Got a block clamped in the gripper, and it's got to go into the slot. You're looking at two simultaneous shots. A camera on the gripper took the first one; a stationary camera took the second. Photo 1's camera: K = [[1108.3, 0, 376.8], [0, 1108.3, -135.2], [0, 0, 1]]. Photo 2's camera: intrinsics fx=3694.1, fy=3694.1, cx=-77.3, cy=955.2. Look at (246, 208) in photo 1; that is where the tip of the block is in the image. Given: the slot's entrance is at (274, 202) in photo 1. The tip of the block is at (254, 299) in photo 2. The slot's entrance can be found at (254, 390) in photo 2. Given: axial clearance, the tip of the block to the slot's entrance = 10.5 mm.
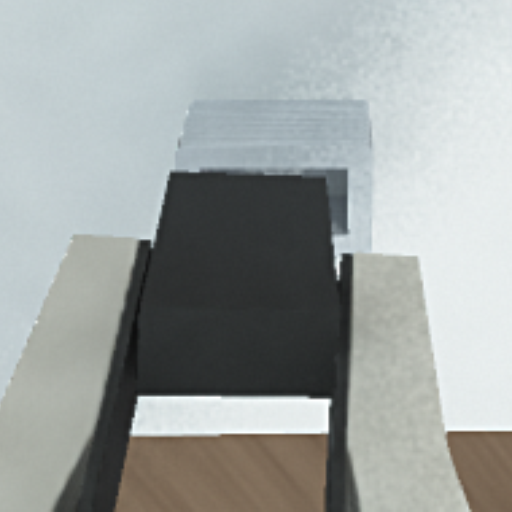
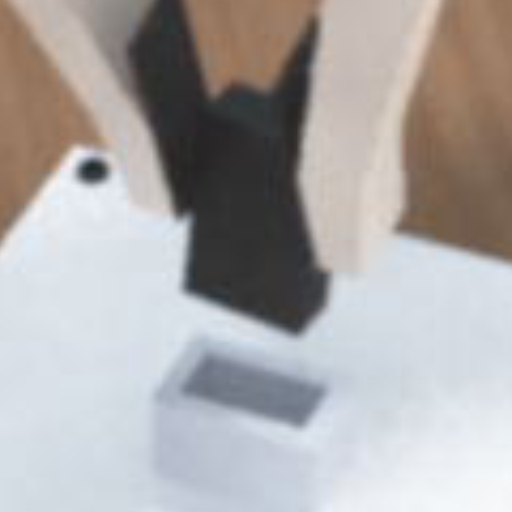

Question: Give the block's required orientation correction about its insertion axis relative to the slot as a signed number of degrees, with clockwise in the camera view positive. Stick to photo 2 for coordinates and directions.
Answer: -4°
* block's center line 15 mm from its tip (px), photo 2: (266, 204)
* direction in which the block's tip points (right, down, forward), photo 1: [-0.09, -0.14, 0.99]
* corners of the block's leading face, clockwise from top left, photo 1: (170, 170), (325, 176), (320, 246), (166, 241)
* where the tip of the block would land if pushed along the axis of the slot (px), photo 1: (253, 163)
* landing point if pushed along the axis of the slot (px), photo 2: (252, 361)

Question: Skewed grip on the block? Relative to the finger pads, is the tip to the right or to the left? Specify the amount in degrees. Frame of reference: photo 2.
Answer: 4° left

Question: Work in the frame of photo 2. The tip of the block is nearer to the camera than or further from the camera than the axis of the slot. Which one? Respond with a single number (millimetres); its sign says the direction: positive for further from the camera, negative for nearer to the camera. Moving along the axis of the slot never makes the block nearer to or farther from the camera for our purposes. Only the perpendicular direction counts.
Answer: 5.8

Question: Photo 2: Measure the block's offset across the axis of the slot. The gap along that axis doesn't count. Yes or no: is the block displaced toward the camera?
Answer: No

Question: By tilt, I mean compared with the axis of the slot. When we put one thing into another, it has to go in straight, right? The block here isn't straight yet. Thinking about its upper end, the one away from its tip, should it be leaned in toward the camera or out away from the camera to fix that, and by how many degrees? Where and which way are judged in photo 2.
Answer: In toward the camera, 3 degrees.

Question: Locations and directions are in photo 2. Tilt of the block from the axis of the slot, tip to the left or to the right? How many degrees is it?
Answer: 5° left

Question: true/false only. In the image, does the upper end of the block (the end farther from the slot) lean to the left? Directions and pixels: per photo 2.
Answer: false

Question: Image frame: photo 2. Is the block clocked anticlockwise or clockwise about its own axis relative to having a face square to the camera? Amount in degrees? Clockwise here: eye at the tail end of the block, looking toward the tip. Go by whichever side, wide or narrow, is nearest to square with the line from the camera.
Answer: 23° clockwise
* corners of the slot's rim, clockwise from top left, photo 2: (206, 351), (331, 387), (304, 429), (177, 392)
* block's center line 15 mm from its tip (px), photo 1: (242, 276)
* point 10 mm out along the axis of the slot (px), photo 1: (269, 247)

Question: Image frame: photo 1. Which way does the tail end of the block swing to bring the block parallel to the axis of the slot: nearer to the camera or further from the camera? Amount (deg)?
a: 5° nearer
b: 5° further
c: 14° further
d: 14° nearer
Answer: b

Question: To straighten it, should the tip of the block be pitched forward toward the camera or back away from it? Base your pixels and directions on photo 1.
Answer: The tip should be pitched forward toward the camera.
